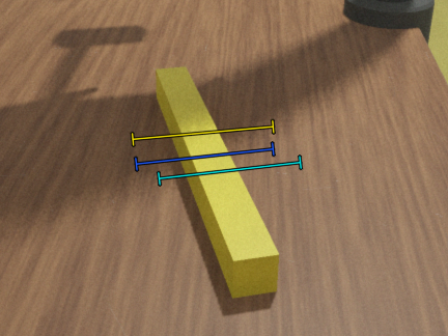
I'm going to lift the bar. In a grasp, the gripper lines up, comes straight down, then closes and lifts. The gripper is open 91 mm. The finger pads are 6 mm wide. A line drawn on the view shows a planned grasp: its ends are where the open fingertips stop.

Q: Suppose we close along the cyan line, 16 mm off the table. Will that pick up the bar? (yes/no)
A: yes
